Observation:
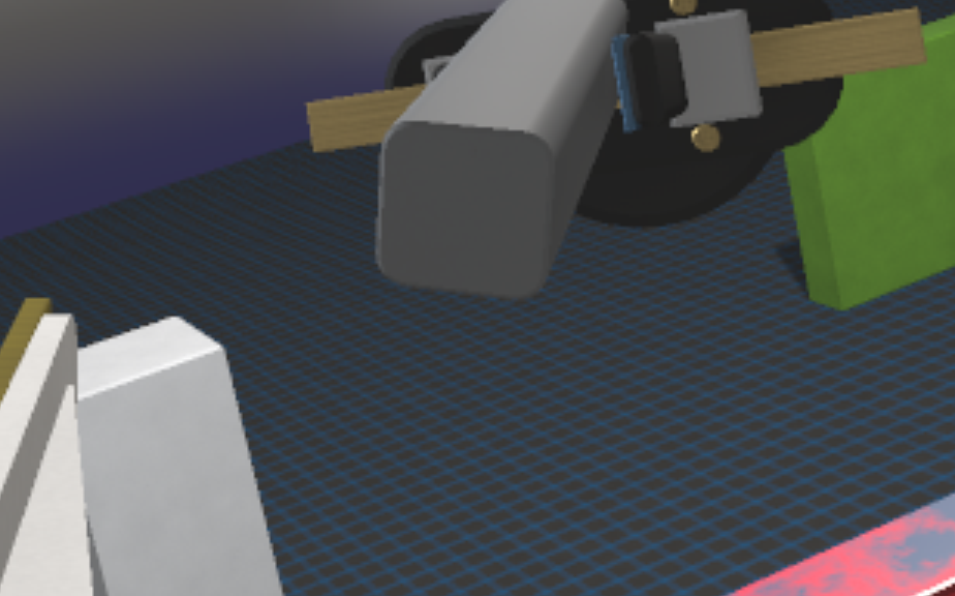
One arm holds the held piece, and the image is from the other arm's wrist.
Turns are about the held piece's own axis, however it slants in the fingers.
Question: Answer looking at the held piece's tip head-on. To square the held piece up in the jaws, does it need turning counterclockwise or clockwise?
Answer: counterclockwise

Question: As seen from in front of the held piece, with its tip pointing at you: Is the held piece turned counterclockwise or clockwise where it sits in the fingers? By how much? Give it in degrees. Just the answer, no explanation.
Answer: 14° clockwise
